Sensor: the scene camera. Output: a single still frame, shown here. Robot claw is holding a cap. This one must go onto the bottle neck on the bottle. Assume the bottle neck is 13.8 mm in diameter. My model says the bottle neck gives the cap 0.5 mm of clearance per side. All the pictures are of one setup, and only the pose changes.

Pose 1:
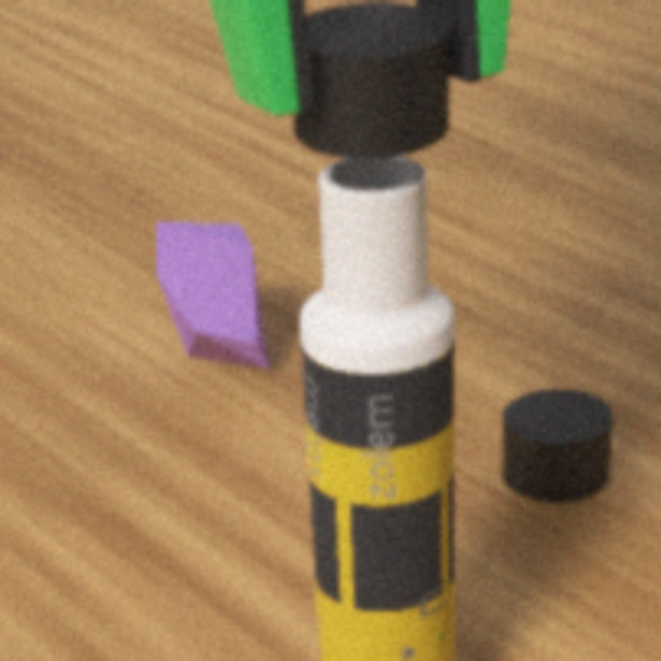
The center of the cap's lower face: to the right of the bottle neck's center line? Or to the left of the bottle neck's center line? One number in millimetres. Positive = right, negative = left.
0.0
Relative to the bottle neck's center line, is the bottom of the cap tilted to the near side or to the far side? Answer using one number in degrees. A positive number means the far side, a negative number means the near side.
0
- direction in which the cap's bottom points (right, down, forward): [0.05, 0.77, 0.64]

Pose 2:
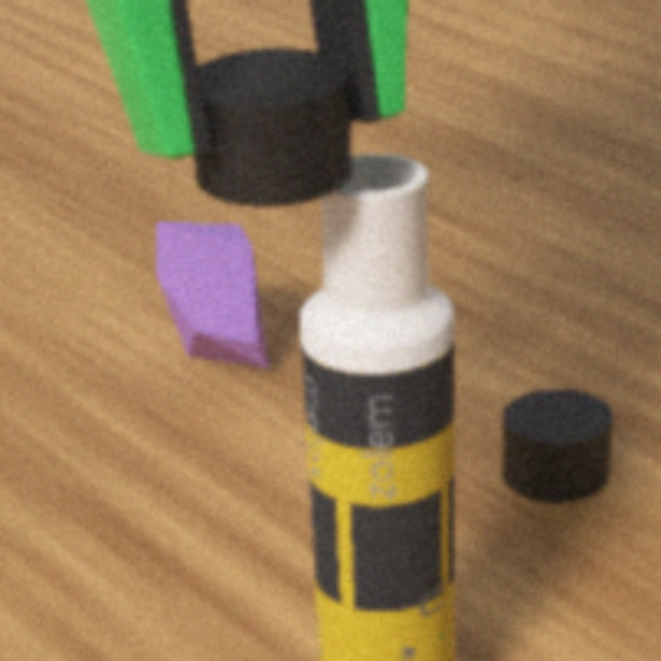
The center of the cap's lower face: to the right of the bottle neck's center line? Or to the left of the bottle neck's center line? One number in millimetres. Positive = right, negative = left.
-12.5
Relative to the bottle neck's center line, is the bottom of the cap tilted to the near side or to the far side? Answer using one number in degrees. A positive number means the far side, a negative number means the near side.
0
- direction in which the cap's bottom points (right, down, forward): [0.05, 0.77, 0.64]

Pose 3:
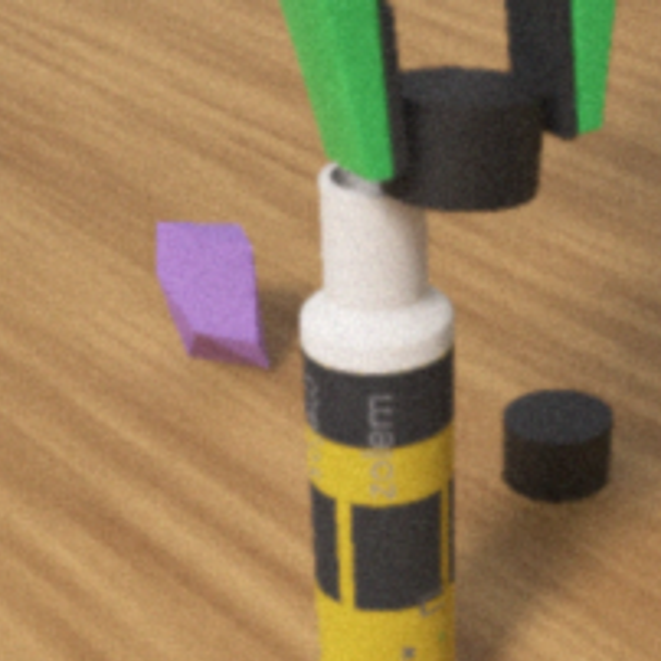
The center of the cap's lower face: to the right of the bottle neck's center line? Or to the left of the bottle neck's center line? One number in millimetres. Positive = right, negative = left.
10.6
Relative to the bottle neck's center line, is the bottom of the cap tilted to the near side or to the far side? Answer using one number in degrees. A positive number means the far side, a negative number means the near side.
-7
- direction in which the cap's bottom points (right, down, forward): [-0.03, 0.83, 0.55]

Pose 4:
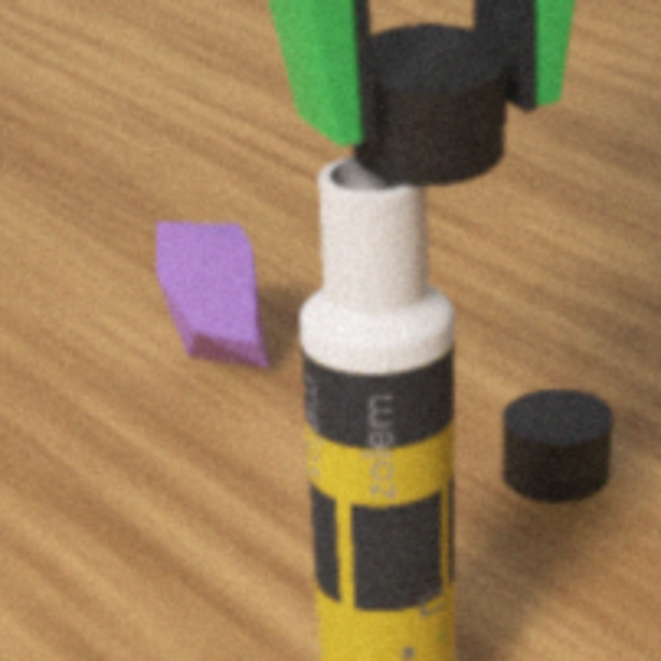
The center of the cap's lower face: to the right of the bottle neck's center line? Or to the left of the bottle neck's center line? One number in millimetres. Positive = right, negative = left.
7.1
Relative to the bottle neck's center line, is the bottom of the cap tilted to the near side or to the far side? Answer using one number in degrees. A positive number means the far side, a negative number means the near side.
5
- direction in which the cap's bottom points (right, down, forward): [0.02, 0.71, 0.71]

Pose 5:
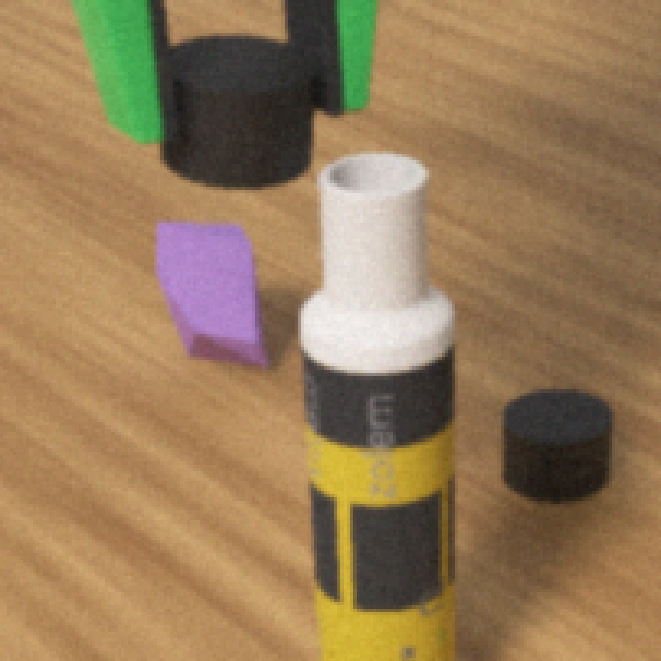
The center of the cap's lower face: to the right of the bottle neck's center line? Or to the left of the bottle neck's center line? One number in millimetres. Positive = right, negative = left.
-17.5
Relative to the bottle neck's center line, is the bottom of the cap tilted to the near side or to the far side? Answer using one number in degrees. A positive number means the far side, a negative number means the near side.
1
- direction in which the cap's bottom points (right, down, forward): [-0.05, 0.76, 0.65]

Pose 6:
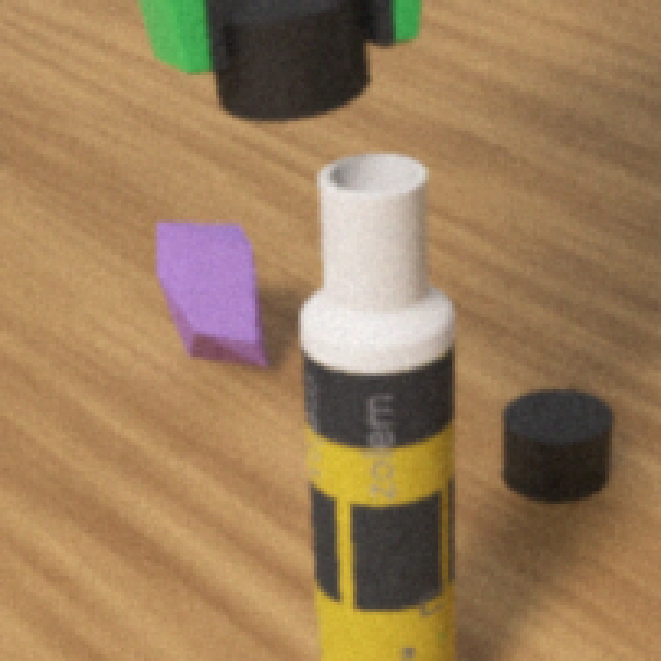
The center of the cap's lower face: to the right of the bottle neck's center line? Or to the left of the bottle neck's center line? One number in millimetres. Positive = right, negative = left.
-9.6
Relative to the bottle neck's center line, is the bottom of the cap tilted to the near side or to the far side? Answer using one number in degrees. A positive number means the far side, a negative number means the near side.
1
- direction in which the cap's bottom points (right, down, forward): [0.13, 0.74, 0.66]

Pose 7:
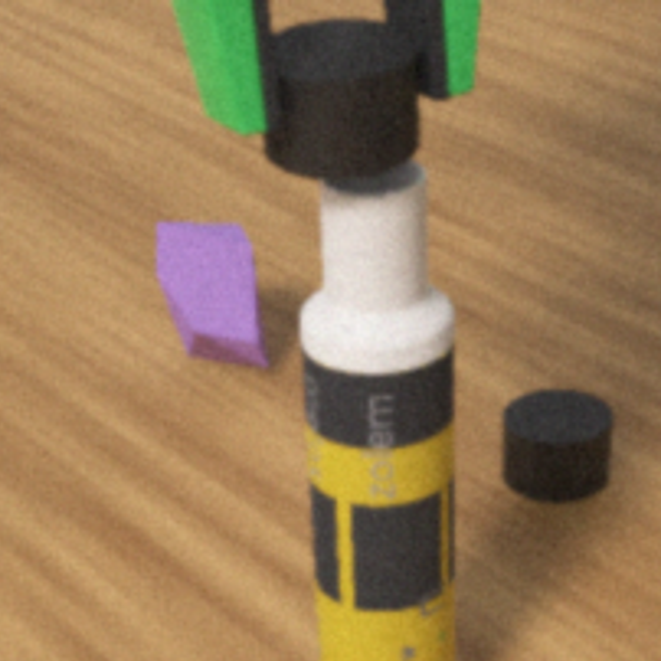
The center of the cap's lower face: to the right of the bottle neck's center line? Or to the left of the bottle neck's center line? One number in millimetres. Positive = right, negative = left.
-3.8
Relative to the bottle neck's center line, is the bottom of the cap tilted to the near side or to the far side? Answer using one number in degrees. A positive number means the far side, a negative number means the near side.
2
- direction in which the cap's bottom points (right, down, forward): [0.05, 0.74, 0.67]
